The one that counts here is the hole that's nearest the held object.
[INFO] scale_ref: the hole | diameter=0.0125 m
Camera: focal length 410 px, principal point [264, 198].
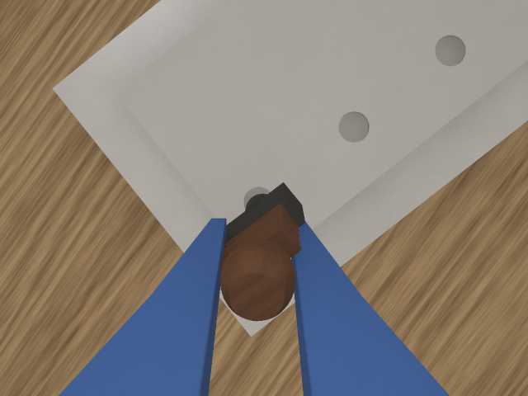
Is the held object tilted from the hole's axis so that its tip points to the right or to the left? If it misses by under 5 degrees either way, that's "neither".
neither

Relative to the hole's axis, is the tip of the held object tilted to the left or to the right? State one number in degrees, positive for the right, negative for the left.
1

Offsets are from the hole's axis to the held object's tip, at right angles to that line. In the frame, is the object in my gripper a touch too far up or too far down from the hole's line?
down

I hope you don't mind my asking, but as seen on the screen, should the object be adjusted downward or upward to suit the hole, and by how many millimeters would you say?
Upward, 1.4 mm

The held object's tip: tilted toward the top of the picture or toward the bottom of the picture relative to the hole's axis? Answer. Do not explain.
up

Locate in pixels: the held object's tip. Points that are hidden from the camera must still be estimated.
[263, 209]

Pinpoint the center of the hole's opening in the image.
[258, 202]

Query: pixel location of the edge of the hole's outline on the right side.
[273, 202]

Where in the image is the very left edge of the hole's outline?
[244, 202]

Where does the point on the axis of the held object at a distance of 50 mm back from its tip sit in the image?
[257, 285]

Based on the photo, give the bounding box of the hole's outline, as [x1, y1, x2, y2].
[244, 187, 273, 217]

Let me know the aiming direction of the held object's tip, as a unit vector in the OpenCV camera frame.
[0.02, -0.34, 0.94]

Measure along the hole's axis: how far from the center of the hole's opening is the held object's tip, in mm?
Hard to tell from nearly end-on: roughly 22 to 40 mm. A look from the side would help.

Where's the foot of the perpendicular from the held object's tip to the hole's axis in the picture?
[257, 205]

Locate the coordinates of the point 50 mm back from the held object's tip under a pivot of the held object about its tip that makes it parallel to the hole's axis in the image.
[261, 222]

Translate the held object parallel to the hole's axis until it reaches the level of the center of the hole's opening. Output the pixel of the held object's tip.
[263, 205]
